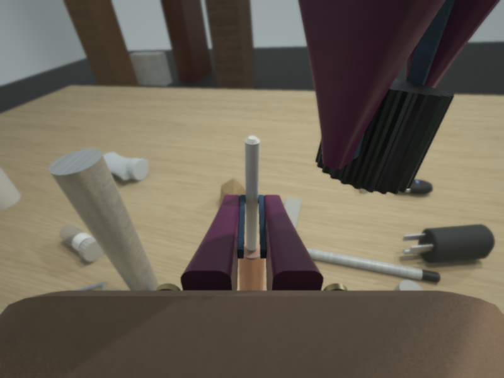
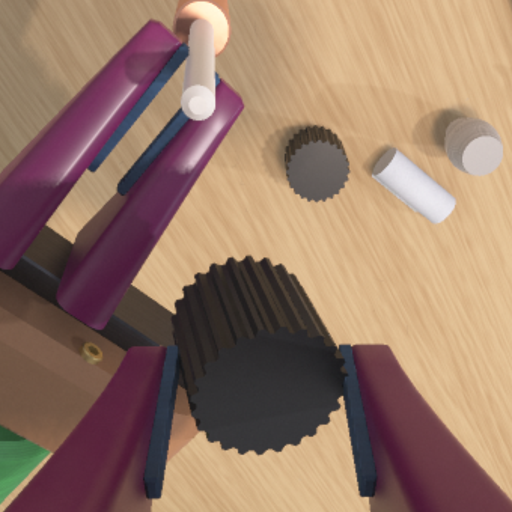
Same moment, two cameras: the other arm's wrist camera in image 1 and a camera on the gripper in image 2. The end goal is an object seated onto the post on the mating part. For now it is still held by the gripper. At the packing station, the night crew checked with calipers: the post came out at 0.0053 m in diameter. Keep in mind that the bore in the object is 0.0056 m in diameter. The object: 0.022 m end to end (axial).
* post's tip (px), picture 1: (252, 137)
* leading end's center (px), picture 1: (361, 169)
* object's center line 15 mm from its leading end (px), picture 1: (381, 115)
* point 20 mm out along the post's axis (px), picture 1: (252, 76)
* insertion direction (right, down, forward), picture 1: [0.00, 0.79, 0.61]
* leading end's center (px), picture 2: (240, 317)
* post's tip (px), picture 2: (198, 105)
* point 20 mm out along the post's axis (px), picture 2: (195, 151)
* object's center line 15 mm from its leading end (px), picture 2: (259, 366)
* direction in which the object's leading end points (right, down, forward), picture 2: [-0.23, -0.55, 0.80]
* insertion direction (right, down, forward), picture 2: [-0.06, -0.57, 0.82]
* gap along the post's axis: 0.23 cm
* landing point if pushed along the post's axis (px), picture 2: (239, 310)
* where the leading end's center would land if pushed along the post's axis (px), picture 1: (359, 176)

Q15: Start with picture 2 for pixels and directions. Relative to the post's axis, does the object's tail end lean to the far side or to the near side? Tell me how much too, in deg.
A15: 0°

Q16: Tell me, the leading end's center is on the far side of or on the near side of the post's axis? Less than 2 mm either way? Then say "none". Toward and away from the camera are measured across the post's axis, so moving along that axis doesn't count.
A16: far side

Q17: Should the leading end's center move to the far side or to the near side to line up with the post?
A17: near side

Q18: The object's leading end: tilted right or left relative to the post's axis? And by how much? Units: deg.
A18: 10° left

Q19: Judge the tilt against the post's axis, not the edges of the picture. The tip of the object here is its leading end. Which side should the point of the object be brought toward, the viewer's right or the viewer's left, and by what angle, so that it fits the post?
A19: The viewer's right, 10°

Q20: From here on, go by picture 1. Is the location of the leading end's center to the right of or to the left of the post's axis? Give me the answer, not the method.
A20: right

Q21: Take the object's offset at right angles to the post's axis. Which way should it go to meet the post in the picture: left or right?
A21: Left
